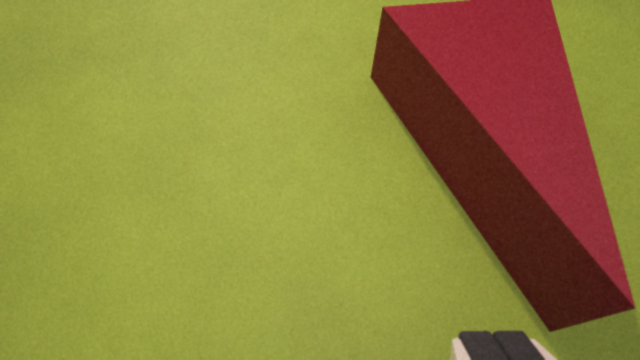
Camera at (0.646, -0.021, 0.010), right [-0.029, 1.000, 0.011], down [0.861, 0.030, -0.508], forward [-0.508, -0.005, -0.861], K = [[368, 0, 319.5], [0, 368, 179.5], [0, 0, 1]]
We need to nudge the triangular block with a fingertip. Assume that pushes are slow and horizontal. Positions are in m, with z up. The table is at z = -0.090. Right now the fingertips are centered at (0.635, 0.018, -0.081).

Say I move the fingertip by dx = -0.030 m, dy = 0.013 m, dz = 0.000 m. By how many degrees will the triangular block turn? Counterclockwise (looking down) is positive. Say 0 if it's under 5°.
13
